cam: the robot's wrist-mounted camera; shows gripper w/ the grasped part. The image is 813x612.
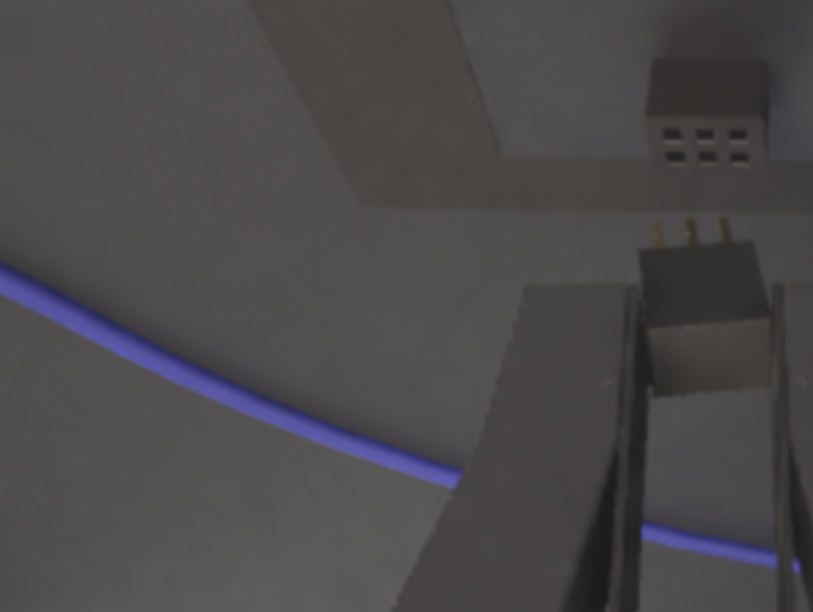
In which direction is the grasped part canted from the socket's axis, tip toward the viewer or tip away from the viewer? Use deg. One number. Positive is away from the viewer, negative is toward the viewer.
22

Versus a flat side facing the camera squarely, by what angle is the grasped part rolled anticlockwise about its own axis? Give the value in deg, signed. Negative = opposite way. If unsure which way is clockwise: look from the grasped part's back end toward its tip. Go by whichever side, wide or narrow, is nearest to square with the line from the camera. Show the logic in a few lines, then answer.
Across its tip, its midline runs from [654, 240] to [727, 234]
Square to the camera, that would run from [654, 243] to [727, 231]
So it's rolled about 5° clockwise
Final answer: -5

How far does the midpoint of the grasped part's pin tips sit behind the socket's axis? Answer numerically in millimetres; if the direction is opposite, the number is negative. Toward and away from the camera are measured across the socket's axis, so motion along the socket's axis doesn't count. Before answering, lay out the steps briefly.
Tip at [691, 237], socket at [706, 147]
Gap along the axis ≈ 7.9 mm
Pushed straight in, it lands at [696, 182]
Its miss has a component of 35.3 px away from the viewer
Scale that way ≈ 6.15 px/mm
Offset = 35.3 / 6.15 = 5.7 mm
Final answer: 5.7

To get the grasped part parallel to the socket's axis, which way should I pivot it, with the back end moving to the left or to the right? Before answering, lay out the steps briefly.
Tip at [691, 237]
20 mm back along its center line: [709, 347]
If it were straight, that would be at [676, 398]
The difference has a component of 28.0 px to the right
At about 10.45 px/mm, that's 28.0 / 10.45 = 2.7 mm
Its back end leans asin(2.7 / 20) = 8° that way, so its tip points to the left
Final answer: Left

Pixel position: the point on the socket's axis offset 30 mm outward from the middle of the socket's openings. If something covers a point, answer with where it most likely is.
[686, 388]

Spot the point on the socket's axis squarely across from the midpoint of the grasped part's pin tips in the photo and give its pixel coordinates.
[701, 204]

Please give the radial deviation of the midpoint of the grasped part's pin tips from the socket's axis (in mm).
5.8
